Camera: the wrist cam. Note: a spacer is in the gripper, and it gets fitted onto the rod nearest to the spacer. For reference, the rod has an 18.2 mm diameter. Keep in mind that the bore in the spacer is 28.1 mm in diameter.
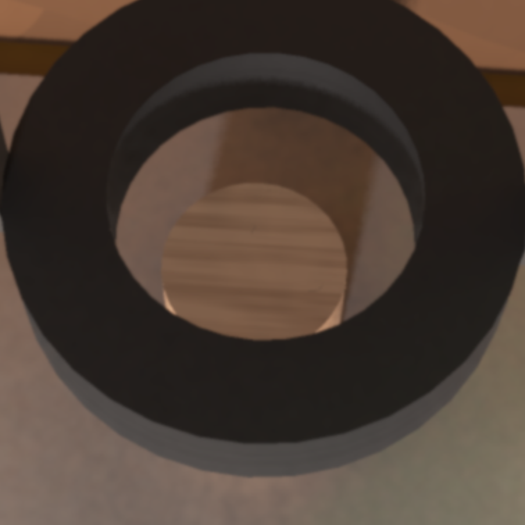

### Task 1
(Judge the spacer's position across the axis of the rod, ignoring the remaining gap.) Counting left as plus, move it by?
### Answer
1 mm
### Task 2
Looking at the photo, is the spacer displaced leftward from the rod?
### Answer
No
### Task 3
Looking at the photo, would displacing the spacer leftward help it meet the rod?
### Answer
Yes
